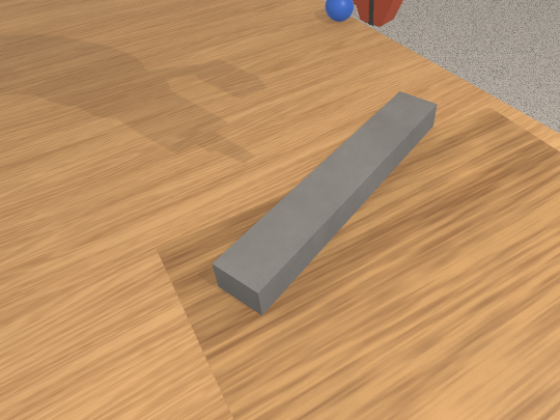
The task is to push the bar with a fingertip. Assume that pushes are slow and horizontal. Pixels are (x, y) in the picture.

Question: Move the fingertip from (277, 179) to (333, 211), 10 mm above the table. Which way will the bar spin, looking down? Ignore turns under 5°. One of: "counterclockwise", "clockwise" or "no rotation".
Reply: counterclockwise
